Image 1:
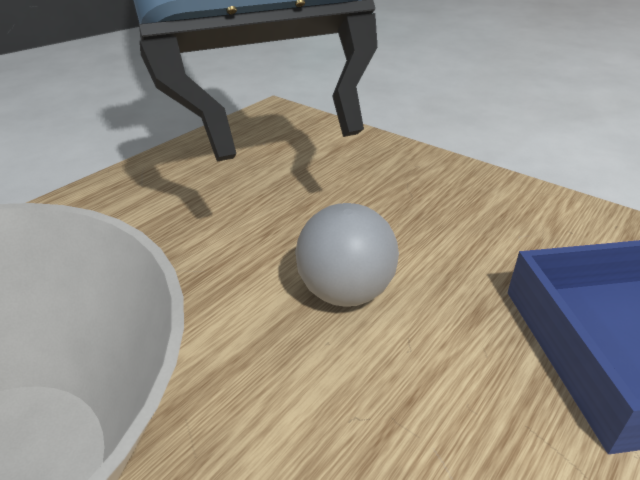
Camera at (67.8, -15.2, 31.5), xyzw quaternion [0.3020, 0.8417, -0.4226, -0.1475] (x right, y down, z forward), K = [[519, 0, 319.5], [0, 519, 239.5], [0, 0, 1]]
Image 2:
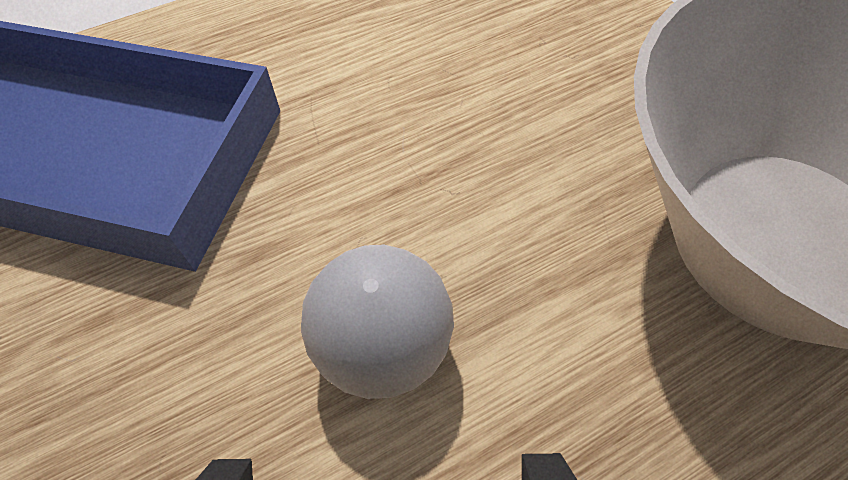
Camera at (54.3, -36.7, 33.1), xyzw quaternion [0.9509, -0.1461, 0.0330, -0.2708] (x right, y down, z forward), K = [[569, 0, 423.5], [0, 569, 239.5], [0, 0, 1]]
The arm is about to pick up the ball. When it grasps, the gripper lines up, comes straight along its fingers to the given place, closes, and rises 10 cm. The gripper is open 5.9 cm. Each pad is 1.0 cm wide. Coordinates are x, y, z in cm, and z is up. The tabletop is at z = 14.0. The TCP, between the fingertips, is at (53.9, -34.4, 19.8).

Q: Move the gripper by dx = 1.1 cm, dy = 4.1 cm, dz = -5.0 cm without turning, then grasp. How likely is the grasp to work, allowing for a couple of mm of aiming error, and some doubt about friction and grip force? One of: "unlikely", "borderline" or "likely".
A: borderline

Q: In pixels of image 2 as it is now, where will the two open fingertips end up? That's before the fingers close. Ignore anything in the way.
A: (308, 367) and (485, 363)

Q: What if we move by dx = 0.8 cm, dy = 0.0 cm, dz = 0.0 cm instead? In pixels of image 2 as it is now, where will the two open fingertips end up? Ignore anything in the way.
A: (287, 468) and (553, 463)

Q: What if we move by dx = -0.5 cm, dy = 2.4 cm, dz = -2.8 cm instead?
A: (250, 416) and (459, 412)

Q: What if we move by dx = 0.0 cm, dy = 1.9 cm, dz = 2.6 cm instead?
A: (203, 360) and (502, 354)

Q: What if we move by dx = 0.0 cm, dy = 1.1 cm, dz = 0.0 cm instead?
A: (245, 429) and (502, 424)
